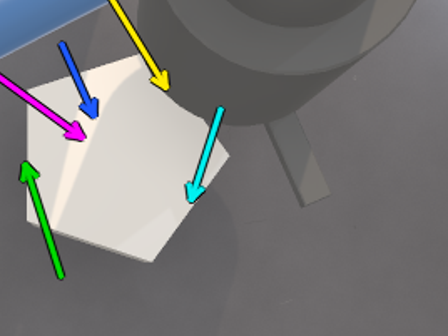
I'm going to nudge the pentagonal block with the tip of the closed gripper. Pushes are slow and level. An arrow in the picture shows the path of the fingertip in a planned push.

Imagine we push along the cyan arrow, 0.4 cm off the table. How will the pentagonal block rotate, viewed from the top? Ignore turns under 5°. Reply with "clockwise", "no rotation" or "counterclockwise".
clockwise
